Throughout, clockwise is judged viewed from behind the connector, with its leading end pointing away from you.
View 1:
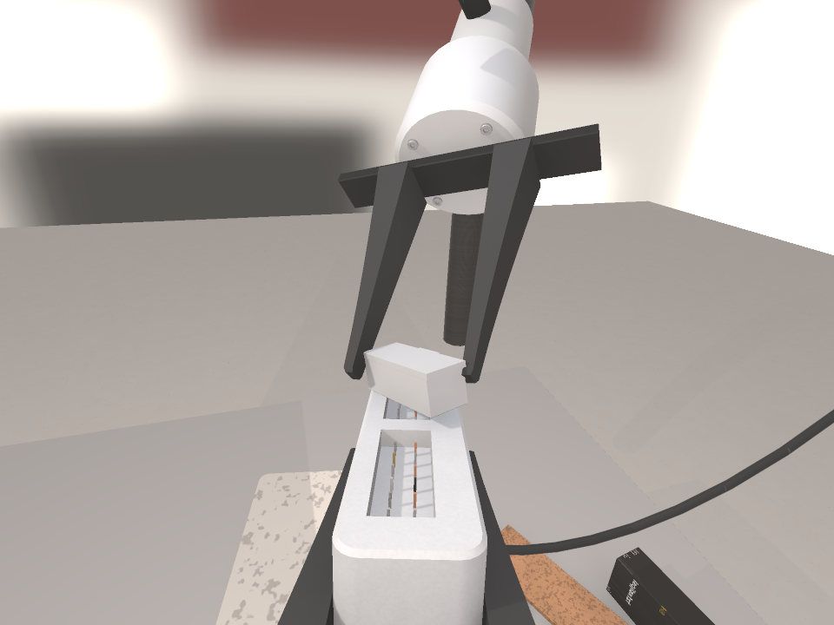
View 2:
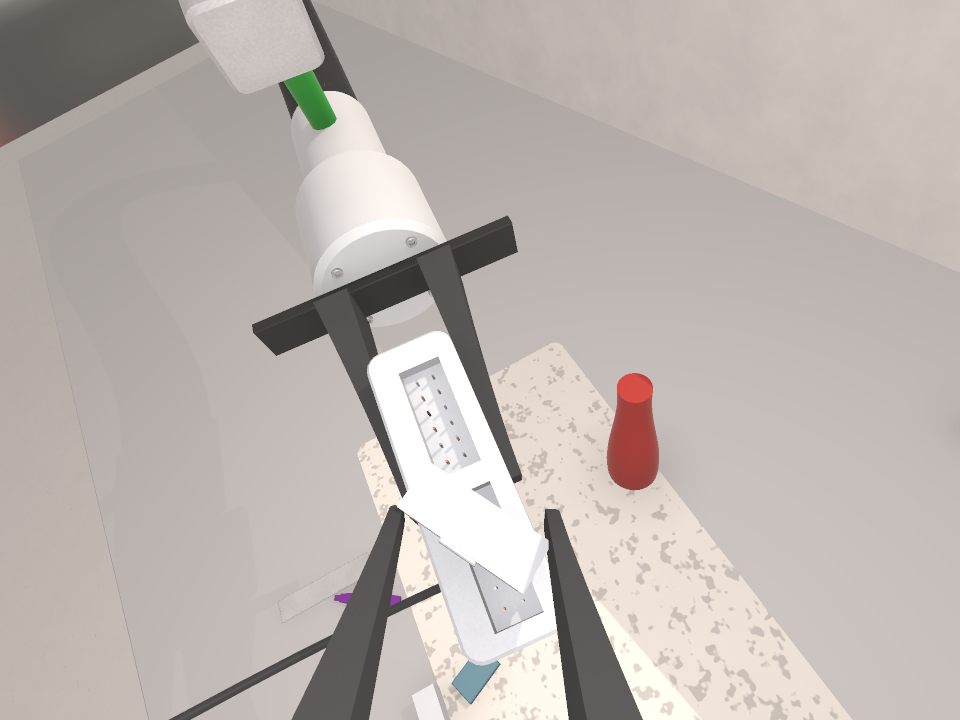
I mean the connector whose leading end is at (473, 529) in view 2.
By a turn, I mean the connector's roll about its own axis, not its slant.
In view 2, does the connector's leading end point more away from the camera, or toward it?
Away
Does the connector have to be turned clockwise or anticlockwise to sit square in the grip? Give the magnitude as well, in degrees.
Anticlockwise, 32 degrees
